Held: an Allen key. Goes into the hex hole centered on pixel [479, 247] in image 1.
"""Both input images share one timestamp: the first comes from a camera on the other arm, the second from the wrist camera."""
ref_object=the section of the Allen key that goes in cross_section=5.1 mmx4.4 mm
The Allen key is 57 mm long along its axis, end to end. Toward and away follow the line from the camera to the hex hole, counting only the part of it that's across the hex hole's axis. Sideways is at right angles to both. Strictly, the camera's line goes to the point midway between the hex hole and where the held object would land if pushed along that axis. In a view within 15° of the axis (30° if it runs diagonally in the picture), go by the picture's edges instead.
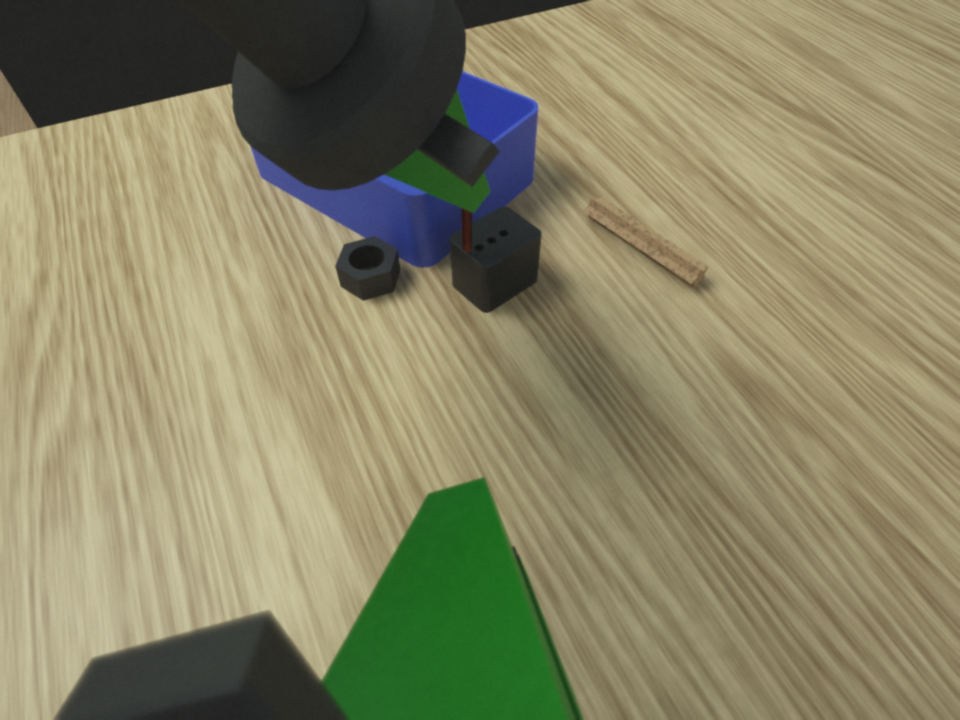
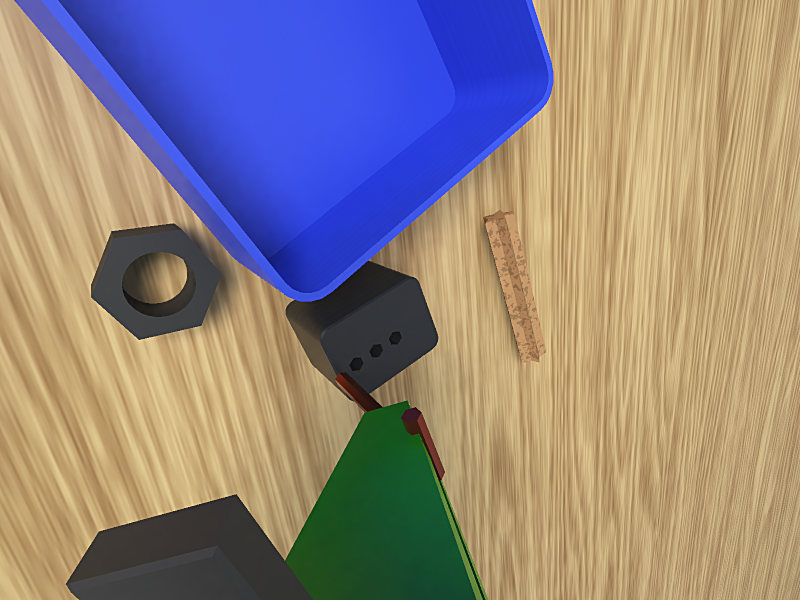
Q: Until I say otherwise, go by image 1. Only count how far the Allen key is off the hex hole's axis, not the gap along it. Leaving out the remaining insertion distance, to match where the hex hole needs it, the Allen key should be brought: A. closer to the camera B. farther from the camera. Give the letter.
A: B

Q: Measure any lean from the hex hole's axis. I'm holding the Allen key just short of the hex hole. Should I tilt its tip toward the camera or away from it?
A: Toward the camera.

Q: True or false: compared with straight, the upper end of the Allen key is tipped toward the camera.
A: True

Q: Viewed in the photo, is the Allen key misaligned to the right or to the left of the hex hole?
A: Left
